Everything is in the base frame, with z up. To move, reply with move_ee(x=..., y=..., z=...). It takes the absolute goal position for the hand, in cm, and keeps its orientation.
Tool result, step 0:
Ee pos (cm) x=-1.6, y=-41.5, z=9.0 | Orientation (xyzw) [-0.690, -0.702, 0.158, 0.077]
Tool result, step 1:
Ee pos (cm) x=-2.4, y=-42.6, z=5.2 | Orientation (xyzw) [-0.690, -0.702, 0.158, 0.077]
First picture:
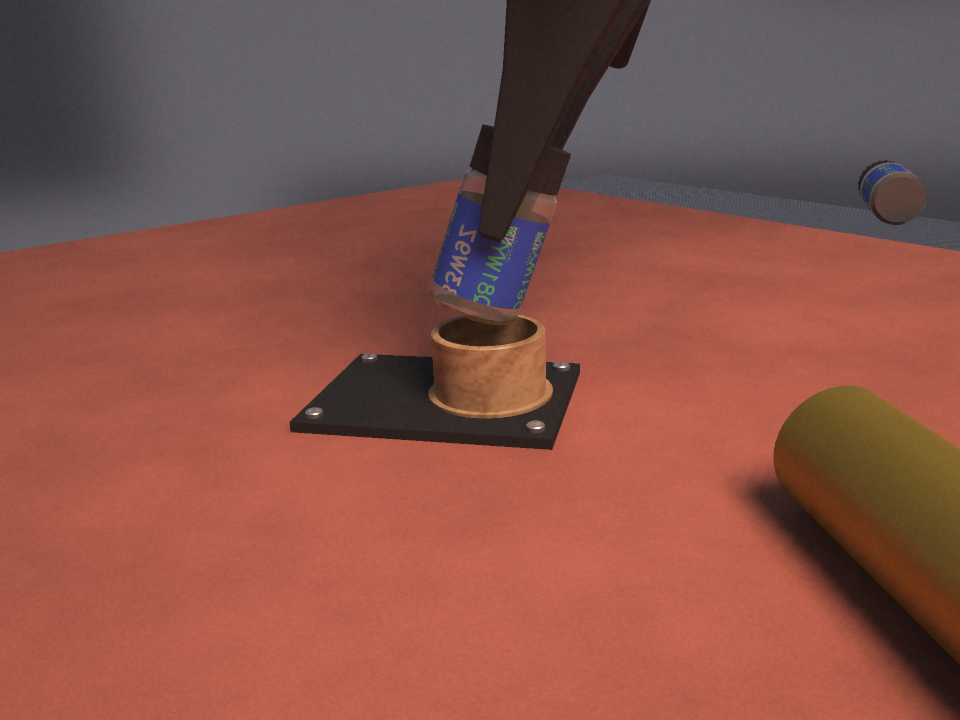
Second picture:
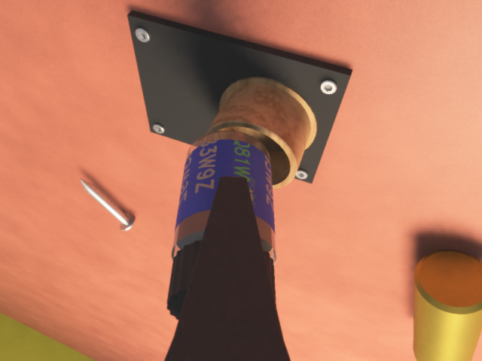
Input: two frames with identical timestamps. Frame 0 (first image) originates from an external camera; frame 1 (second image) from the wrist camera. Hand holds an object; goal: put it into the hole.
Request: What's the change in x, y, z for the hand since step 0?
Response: x=-0.8, y=-1.1, z=-3.8
